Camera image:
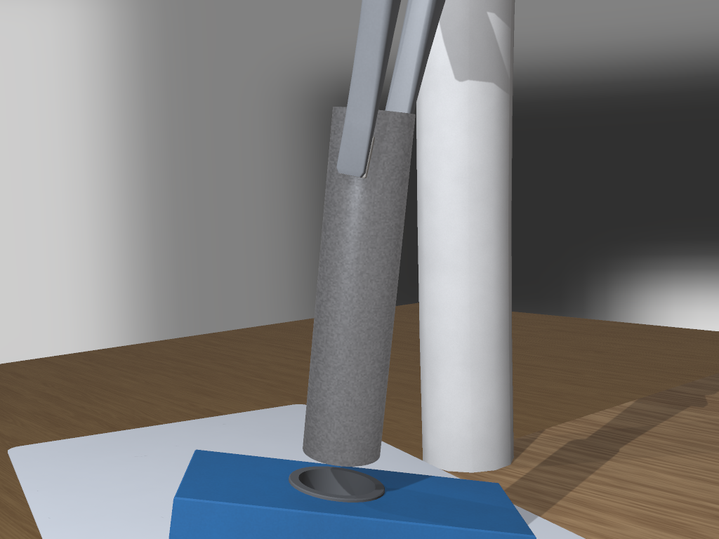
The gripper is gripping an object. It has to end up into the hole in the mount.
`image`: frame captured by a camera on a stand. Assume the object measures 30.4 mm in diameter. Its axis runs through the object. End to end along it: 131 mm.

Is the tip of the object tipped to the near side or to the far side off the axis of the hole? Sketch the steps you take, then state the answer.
If it were straight, the object would be seen about 74° from end-on
It's seen about 69° from end-on
Its back end leans 74 - 69 = 5° to the near side, so its tip points to the far side
Answer: Far side

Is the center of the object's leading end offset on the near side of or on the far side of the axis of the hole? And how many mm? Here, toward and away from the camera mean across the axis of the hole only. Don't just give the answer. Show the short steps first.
Tip at (341, 451), hole at (337, 481)
Gap along the axis ≈ 14.3 mm
Pushed straight in, it lands at (336, 486)
Its miss has a component of 5.2 px to the near side
Scale that way ≈ 0.81 px/mm
Offset = 5.2 / 0.81 = 6.4 mm
Answer: Near side, 6.4 mm

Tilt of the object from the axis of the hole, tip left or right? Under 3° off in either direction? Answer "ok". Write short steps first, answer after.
Tip at (341, 451)
50 mm back along its center line: (353, 326)
If it were straight, that would be at (358, 325)
The difference has a component of 4.5 px left
At about 2.61 px/mm, that's 4.5 / 2.61 = 1.7 mm
Its back end leans asin(1.7 / 50) = 2° that way, so its tip points right
Answer: ok

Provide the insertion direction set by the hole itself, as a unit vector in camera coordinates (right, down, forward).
[-0.13, 0.99, 0.07]

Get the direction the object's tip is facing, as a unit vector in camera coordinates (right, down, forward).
[-0.09, 0.98, 0.16]

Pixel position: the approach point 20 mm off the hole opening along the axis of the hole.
(343, 432)

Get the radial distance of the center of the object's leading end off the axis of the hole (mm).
6.4 mm
